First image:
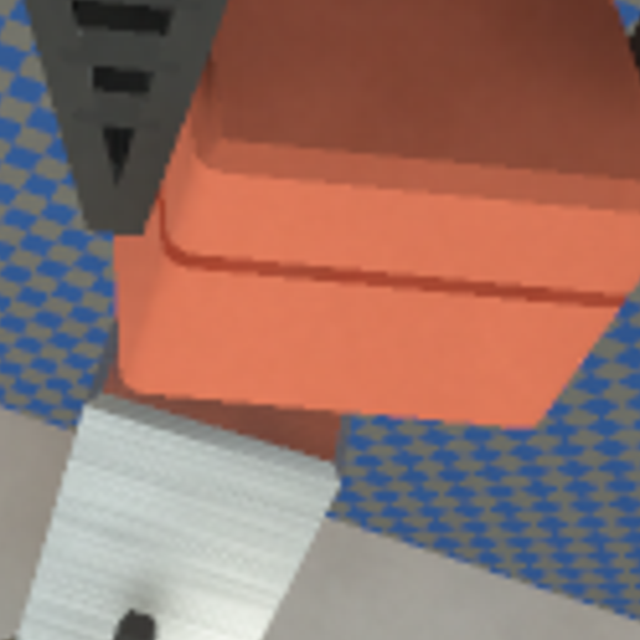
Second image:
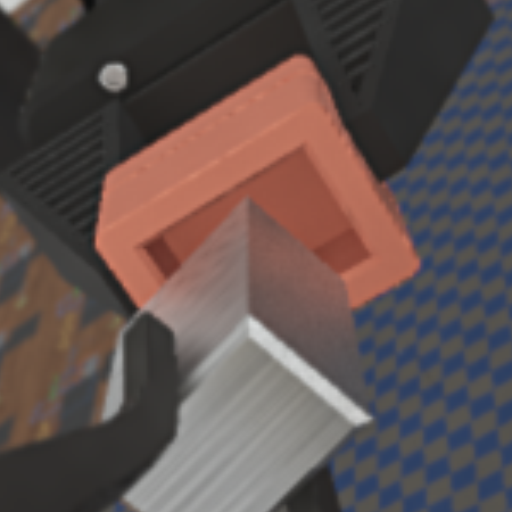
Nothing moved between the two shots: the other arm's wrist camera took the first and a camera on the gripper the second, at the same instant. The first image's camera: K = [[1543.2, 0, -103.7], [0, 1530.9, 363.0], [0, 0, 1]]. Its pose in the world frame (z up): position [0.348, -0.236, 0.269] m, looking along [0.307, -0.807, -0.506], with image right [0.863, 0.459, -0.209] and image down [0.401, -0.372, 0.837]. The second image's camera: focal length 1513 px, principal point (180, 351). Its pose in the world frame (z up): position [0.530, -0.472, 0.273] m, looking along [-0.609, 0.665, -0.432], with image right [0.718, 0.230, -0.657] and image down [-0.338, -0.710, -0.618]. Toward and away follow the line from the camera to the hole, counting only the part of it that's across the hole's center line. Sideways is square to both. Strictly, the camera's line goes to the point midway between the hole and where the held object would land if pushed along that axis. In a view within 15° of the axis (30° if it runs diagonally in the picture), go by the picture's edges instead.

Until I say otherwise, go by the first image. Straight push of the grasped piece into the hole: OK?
Not yet. Swing the grasped piece's tail end 3° away from the camera, pivoting on its tip. Roll it 16° clockwise, as seen from its tail end. Move the grasped piece 3.7 mm right and 2.1 mm away from the camera. Then guide it straight in.
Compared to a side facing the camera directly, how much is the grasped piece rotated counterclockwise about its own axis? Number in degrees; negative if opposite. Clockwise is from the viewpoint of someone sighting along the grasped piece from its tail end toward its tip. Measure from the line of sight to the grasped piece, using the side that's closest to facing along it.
-5
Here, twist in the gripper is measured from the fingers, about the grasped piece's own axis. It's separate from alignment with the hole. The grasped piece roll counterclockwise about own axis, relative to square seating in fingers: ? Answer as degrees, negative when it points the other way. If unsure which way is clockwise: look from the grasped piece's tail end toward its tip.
0
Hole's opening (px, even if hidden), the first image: (313, 286)
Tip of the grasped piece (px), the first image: (230, 373)
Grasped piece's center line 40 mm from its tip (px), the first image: (140, 603)
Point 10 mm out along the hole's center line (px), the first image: (281, 356)
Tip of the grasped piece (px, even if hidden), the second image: (231, 303)
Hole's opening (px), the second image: (258, 254)
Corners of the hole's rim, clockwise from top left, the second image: (142, 249), (304, 151), (372, 259), (213, 351)
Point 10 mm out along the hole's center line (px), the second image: (261, 282)
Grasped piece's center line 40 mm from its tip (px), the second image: (229, 437)
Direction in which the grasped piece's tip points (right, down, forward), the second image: [0.04, -0.37, 0.93]
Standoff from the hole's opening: 12.6 mm
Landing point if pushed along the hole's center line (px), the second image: (229, 267)
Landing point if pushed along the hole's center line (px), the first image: (266, 286)
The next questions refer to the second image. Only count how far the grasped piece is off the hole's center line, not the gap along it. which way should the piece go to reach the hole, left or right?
right
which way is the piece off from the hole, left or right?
left
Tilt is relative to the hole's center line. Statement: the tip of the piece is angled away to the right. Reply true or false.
true
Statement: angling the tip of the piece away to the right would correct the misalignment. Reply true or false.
false
